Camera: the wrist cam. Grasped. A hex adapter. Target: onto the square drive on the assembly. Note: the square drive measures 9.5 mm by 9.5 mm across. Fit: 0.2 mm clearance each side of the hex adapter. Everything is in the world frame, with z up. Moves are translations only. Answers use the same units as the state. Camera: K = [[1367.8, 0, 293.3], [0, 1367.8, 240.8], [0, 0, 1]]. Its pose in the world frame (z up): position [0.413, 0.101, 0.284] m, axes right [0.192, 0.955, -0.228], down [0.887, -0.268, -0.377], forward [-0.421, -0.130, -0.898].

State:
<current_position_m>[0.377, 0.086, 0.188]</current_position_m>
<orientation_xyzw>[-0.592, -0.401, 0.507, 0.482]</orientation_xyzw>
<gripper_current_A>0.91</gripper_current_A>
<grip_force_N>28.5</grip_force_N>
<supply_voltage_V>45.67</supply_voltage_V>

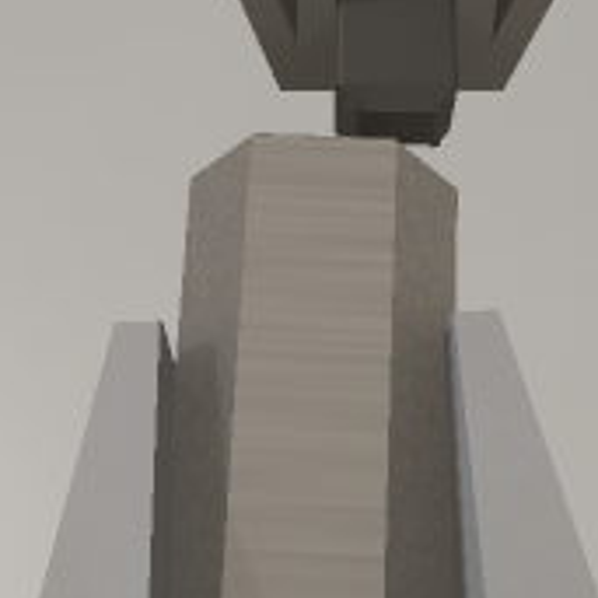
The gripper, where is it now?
[0.377, 0.086, 0.188]
